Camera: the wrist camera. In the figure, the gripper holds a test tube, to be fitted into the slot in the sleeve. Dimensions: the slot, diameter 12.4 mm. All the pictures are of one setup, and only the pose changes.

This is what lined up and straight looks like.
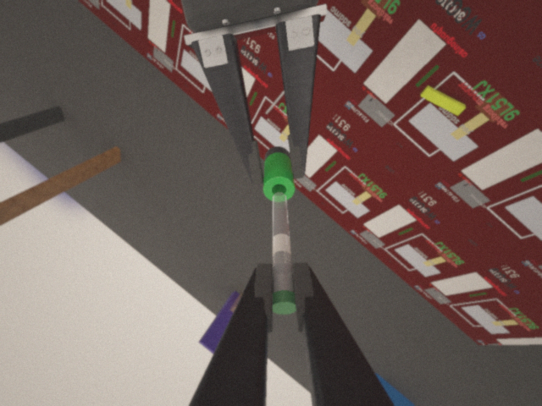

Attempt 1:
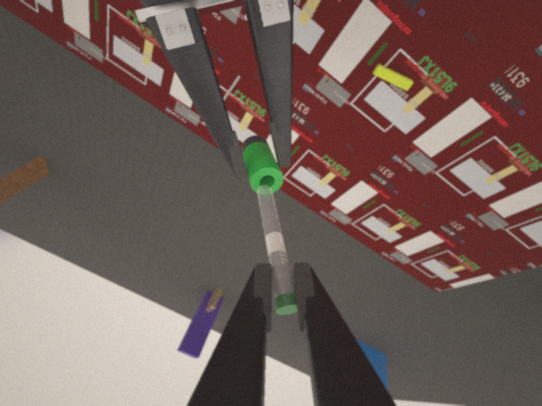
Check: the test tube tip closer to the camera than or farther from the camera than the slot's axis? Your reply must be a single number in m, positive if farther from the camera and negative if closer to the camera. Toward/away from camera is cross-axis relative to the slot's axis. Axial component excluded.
0.0027
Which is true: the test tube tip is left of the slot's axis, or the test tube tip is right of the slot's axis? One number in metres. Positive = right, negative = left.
-0.0042
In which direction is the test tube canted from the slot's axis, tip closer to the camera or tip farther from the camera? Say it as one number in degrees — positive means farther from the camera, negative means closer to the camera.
-3
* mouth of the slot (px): [267, 181]
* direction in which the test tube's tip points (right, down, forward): [-0.16, -0.72, 0.68]

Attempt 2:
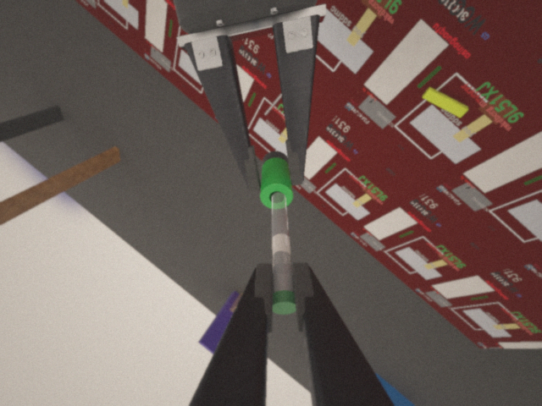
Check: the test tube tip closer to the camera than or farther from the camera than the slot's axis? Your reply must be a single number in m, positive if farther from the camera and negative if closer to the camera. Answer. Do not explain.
-0.0003
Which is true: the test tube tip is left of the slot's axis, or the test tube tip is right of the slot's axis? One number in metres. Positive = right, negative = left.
0.0016
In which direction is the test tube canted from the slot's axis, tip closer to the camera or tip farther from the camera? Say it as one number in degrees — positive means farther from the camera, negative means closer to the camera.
0
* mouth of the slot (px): [276, 197]
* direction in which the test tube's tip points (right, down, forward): [-0.01, -0.64, 0.77]

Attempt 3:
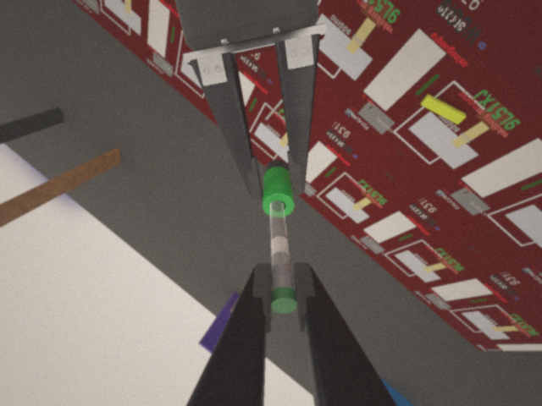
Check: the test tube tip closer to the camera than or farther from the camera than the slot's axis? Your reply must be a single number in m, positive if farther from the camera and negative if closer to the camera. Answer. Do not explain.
-0.0019
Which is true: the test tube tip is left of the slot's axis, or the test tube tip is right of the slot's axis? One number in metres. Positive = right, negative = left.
-0.0015
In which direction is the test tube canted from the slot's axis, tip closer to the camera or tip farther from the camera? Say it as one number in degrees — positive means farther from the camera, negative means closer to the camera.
6
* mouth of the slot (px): [278, 206]
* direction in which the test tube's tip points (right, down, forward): [-0.02, -0.55, 0.84]

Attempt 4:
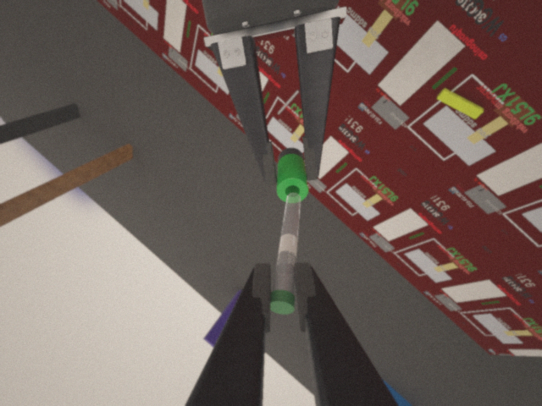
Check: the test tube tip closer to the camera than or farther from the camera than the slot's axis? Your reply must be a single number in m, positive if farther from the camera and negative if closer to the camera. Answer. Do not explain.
-0.0015
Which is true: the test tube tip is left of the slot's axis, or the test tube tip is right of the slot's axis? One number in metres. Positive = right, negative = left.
0.0009
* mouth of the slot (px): [292, 191]
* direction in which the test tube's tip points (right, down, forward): [0.15, -0.63, 0.76]

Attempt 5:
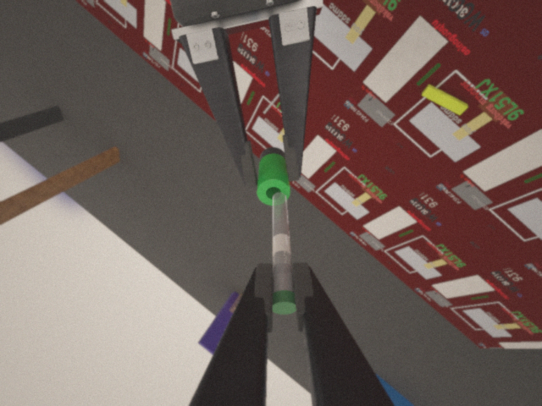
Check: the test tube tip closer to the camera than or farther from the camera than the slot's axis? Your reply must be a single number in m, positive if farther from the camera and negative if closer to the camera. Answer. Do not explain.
0.0041
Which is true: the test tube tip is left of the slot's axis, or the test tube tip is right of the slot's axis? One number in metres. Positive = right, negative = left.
0.0045
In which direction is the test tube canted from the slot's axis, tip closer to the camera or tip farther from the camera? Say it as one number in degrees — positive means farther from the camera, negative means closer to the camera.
0
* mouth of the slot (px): [273, 193]
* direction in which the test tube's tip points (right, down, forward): [0.00, -0.64, 0.77]
